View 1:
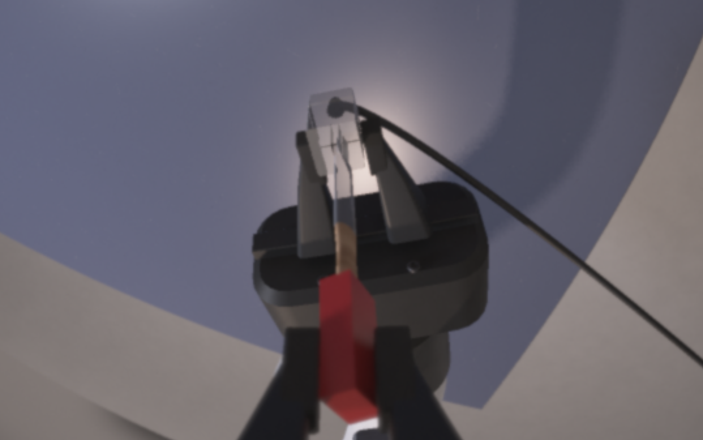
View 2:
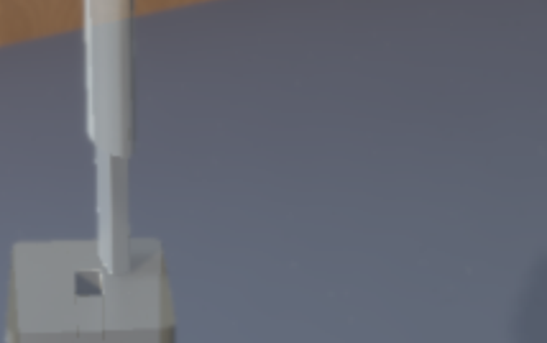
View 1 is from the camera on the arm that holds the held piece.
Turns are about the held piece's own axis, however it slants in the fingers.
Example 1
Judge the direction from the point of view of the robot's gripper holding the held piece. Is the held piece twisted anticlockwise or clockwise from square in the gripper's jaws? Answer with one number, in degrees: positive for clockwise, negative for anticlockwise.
-27
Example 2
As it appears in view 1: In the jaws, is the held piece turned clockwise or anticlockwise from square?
anticlockwise
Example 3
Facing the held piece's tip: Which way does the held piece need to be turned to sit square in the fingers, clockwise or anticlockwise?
anticlockwise
